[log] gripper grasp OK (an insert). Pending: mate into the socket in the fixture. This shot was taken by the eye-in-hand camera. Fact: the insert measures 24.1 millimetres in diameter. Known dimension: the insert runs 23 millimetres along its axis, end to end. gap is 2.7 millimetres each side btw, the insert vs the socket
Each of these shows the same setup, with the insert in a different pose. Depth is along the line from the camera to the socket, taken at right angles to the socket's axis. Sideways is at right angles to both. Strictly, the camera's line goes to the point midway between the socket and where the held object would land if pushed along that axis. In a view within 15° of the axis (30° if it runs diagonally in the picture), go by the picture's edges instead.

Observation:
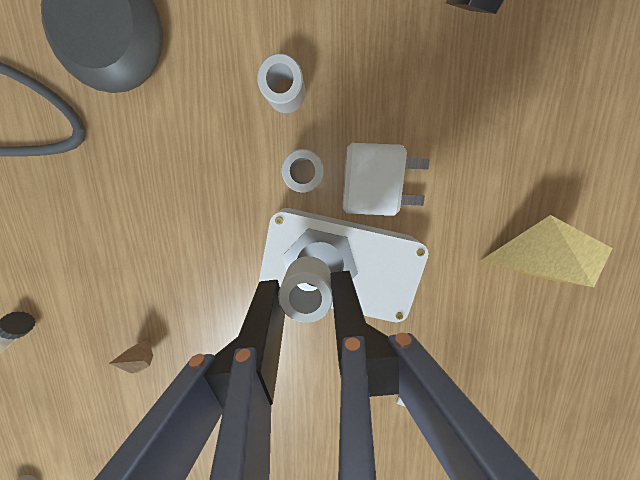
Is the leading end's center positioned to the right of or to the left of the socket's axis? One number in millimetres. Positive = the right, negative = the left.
-5.6

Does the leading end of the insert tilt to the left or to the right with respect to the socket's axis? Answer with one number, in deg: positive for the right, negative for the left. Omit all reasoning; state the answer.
0

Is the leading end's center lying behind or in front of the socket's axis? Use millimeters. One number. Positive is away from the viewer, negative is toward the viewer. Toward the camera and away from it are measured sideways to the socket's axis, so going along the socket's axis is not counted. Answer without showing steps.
-1.4

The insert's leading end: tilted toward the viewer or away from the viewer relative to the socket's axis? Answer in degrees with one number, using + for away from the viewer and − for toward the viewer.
0

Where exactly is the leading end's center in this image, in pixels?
[308, 278]

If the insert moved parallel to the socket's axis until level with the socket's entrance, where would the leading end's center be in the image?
[311, 262]

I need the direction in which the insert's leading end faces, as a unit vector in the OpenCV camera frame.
[0.04, -0.22, 0.97]

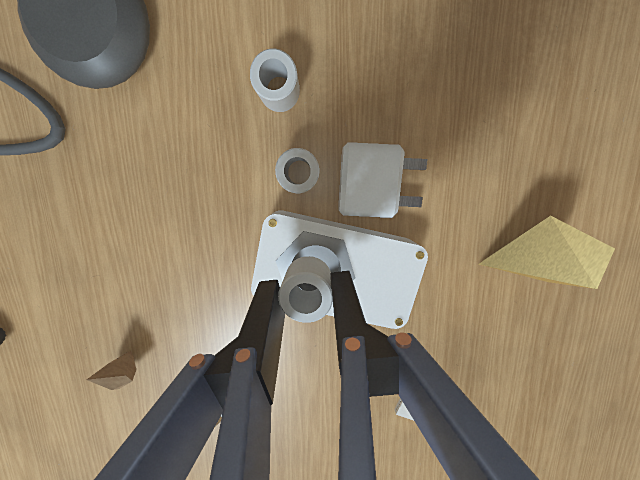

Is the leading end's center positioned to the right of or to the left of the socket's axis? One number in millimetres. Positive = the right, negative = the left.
-3.8

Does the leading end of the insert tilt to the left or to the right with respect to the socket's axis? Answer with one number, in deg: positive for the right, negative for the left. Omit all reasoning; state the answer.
2

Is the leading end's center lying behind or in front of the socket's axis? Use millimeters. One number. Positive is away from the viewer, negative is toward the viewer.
-1.4

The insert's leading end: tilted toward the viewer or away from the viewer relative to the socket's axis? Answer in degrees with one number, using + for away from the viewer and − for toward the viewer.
-2

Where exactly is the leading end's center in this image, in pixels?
[308, 278]

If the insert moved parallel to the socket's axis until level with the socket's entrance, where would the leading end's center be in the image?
[309, 267]

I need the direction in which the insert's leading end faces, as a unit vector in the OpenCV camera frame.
[0.04, -0.22, 0.97]

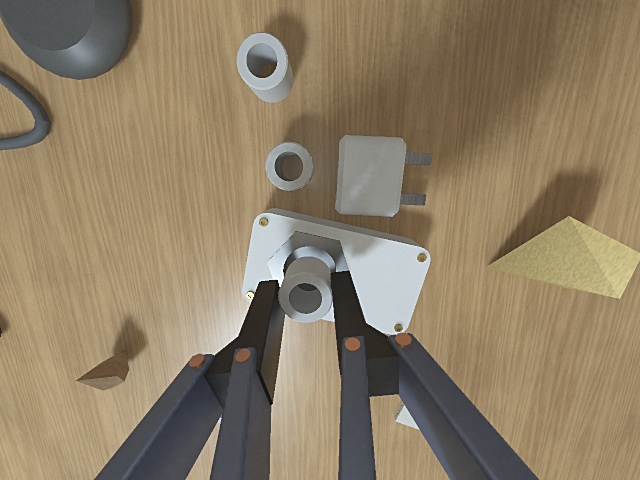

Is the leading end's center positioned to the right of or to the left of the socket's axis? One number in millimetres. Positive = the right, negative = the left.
0.0

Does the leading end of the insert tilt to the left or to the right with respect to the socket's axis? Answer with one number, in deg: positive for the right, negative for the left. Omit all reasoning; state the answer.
0

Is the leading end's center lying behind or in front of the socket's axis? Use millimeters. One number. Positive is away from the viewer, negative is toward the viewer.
0.0

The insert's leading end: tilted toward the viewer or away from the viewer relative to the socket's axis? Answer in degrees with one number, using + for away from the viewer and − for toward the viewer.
0

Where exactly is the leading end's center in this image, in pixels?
[308, 278]

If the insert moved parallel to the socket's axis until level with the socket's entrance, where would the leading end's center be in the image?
[309, 272]

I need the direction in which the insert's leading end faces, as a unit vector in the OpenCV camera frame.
[0.04, -0.22, 0.97]

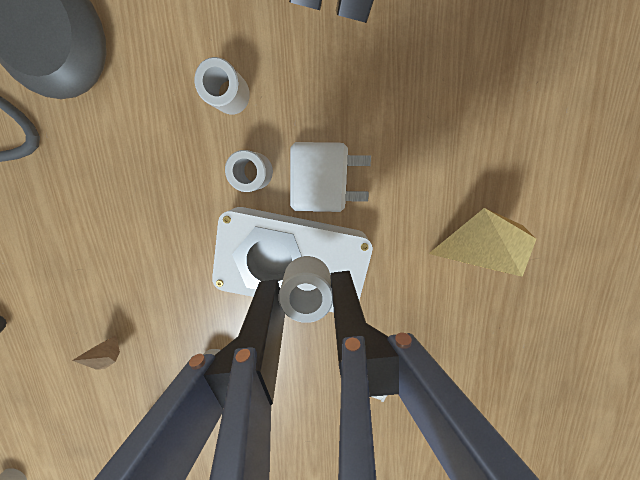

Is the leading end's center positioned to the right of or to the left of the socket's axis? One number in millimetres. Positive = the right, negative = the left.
23.8

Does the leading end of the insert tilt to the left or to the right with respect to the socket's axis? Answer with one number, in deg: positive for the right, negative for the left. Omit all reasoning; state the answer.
-2

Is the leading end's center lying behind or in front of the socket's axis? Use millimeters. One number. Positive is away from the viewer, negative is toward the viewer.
-11.8

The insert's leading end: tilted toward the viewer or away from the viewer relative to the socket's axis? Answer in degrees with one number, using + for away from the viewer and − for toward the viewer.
1

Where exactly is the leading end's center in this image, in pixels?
[307, 277]

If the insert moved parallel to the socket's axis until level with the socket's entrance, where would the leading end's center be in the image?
[310, 258]

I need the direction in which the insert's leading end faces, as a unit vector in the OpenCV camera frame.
[0.00, -0.24, 0.97]

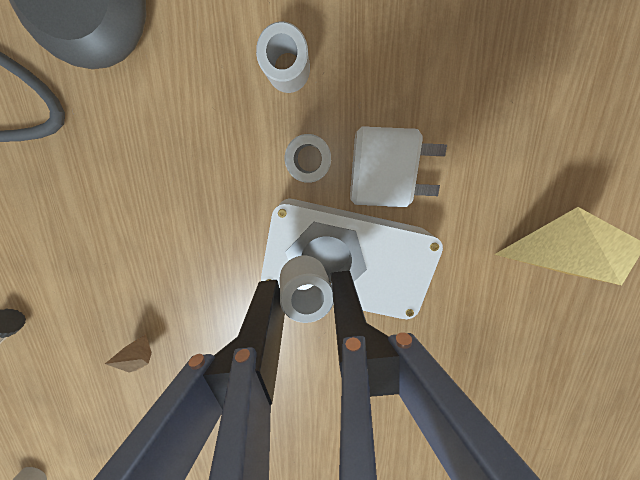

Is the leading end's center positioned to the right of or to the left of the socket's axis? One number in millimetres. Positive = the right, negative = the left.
-12.1

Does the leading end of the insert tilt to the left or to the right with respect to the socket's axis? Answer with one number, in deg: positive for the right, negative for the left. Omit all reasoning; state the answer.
-9

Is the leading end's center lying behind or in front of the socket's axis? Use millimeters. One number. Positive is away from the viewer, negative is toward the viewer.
3.2

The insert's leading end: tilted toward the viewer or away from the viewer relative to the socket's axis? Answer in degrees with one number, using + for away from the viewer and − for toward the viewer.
1

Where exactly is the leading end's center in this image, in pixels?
[303, 277]

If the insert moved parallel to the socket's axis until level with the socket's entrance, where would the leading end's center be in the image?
[305, 264]

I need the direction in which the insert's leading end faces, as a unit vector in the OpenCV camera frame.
[-0.13, -0.27, 0.95]
